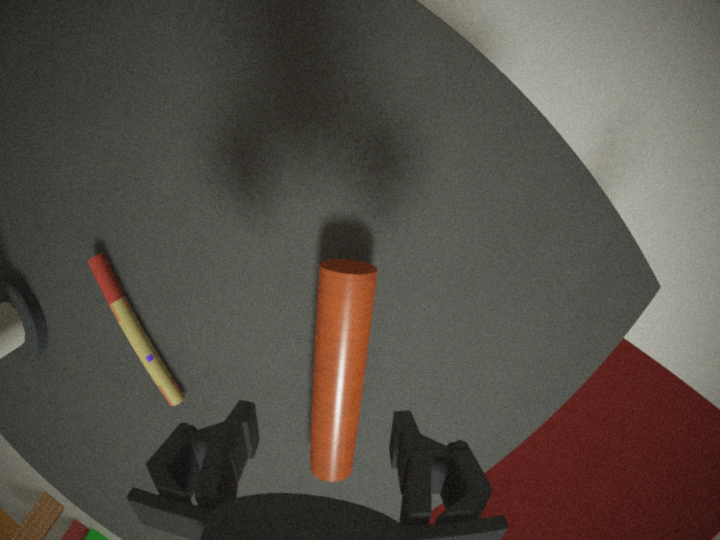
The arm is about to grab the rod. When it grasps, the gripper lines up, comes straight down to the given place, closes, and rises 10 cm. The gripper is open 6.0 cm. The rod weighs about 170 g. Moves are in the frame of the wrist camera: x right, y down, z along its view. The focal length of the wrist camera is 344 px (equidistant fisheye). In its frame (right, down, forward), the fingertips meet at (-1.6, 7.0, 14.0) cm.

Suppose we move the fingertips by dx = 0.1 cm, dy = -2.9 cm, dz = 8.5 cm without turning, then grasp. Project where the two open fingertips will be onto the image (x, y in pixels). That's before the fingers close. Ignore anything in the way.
(292, 328) and (382, 332)

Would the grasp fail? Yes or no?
No
